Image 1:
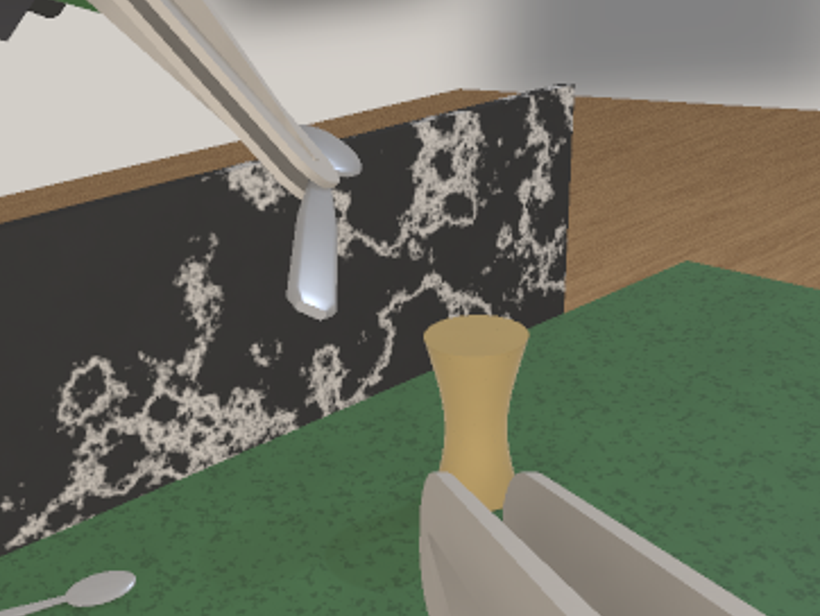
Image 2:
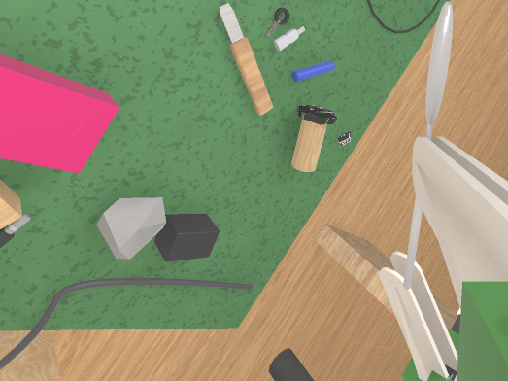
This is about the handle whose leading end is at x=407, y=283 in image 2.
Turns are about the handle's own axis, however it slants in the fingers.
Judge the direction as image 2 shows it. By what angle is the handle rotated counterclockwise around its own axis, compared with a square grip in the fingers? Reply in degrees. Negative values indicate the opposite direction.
-17.9
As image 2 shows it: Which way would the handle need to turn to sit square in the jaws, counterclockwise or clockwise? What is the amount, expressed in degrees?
counterclockwise, 17.9°
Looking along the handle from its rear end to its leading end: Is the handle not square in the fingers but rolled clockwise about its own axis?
yes
